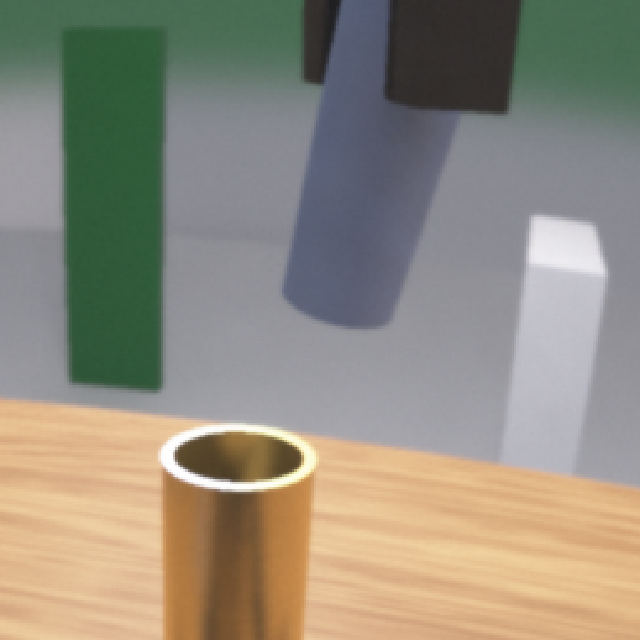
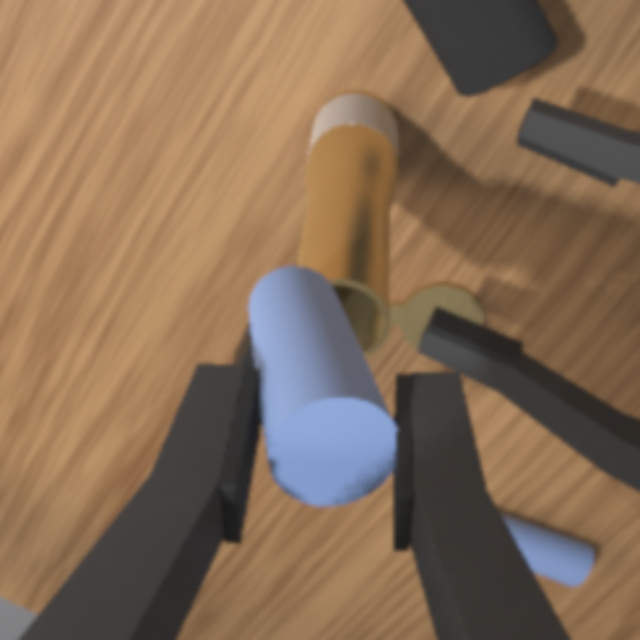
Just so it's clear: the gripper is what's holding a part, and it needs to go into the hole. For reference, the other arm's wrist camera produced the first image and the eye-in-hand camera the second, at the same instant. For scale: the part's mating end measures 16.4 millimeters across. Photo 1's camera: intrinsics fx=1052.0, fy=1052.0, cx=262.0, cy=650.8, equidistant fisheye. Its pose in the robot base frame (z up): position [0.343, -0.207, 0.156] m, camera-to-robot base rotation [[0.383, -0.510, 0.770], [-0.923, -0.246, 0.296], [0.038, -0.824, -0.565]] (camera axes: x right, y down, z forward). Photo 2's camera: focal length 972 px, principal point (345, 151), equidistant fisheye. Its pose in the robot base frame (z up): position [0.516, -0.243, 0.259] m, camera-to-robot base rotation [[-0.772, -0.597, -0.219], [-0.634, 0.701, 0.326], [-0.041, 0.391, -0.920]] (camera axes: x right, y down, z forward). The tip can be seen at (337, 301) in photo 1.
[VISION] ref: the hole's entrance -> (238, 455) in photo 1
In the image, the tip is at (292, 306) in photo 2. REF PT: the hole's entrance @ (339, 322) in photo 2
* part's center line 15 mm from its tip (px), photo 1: (365, 197)
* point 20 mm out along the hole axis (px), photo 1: (243, 304)
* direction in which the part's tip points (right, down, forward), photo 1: [-0.20, 0.70, 0.69]
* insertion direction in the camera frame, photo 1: [-0.04, 0.82, 0.57]
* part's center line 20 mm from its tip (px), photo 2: (308, 363)
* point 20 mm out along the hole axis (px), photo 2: (333, 384)
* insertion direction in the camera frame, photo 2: [0.04, -0.39, 0.92]
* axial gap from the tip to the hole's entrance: 18 mm
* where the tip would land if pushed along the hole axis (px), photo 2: (301, 254)
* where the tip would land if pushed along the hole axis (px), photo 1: (329, 426)
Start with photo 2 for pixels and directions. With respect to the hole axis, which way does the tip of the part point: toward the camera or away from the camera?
away
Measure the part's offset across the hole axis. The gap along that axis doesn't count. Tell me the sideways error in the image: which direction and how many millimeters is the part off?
Left, 9 mm
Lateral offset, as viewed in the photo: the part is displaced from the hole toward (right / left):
Left
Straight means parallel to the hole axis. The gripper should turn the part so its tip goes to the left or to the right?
So the tip goes to the right.
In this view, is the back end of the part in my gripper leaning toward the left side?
No
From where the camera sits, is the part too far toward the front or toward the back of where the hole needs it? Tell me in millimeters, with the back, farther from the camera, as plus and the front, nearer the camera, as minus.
-14 mm
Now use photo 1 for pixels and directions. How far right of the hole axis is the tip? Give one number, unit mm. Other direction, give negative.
12
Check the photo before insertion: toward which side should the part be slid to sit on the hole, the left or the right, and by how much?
The left, 12 mm
